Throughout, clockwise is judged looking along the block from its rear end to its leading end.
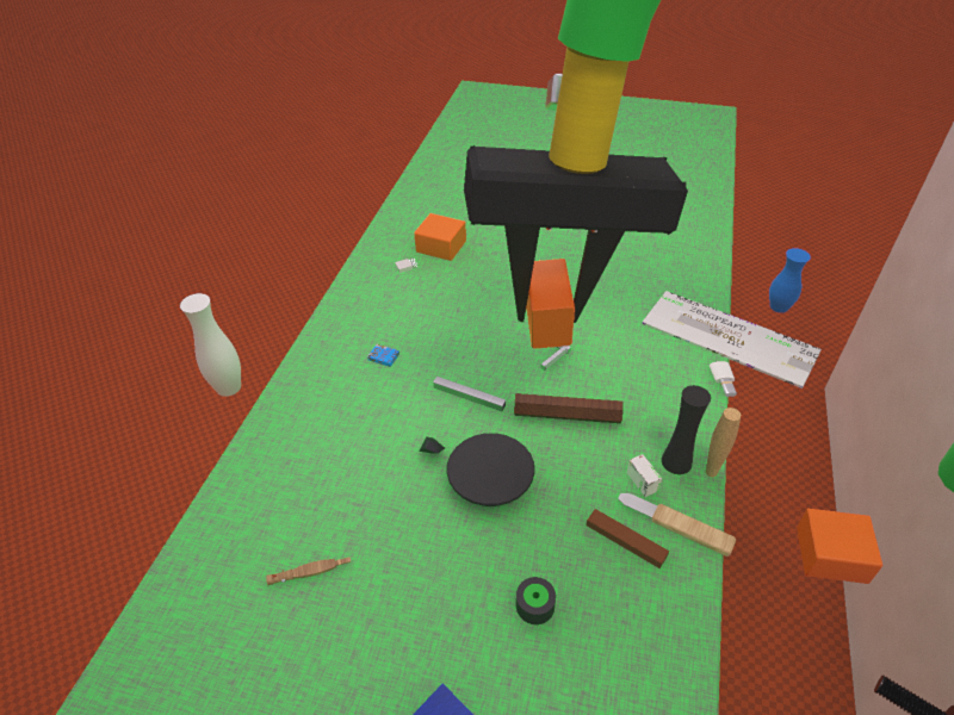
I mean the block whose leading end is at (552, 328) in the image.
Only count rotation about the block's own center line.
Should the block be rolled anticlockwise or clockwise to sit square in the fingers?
anticlockwise
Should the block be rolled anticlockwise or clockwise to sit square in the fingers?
anticlockwise
